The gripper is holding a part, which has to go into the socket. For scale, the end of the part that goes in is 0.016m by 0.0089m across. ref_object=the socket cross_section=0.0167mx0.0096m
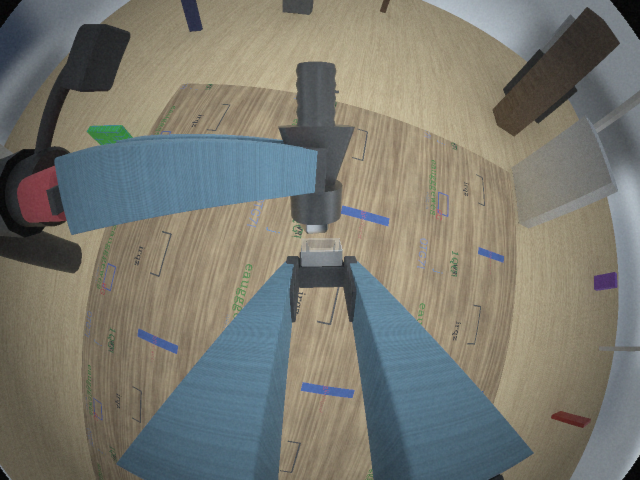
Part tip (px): [315, 229]
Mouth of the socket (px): [321, 243]
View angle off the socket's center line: 62.1°
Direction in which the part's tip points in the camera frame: [0.00, 0.84, 0.55]
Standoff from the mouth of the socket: 11.6 mm
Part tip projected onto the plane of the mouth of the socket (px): [315, 249]
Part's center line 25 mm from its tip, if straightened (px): [315, 181]

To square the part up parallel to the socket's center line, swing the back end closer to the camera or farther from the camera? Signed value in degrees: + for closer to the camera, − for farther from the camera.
-4.3

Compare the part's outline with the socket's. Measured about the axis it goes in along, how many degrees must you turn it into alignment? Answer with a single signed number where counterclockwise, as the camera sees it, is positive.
-7.5 degrees

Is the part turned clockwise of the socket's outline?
No.

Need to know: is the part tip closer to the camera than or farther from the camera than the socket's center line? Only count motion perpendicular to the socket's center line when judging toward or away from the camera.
Closer

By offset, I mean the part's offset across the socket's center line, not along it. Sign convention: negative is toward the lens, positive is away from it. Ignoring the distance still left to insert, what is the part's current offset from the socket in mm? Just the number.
-7.0
